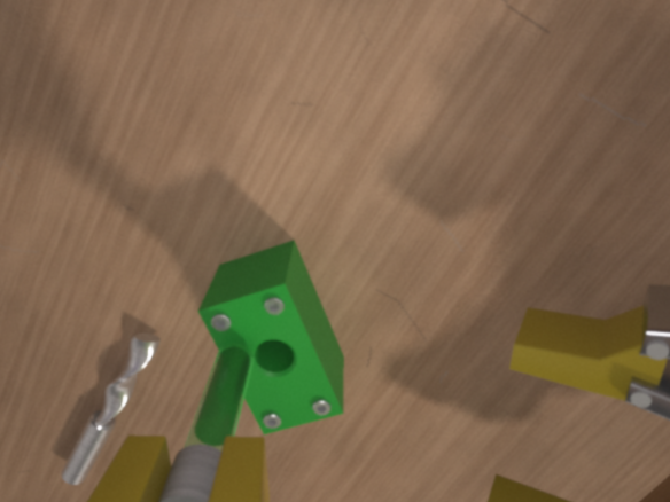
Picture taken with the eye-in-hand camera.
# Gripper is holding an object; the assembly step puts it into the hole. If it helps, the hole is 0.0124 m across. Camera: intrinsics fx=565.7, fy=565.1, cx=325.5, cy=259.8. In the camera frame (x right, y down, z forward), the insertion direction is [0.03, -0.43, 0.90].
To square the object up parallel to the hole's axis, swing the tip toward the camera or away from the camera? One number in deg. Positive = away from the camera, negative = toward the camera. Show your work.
If it were straight, the object would be seen about 37° from end-on
It's seen about 37° from end-on
Its back end leans 37 - 37 = 0°
Answer: 0

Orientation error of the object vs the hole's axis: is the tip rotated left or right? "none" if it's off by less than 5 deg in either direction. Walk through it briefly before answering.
Tip at [235, 357]
50 mm back along its center line: [196, 484]
If it were straight, that would be at [196, 484]
The difference has a component of 0.0 px right
At about 4.41 px/mm, that's 0.0 / 4.41 = 0.0 mm
Its back end leans asin(0.0 / 50) = 0° that way
Answer: none

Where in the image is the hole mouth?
[273, 358]

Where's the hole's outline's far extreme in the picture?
[269, 373]

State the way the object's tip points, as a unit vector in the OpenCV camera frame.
[0.03, -0.43, 0.90]

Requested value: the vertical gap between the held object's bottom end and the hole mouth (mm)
2.2 mm

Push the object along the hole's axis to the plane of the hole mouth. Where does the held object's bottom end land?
[237, 352]
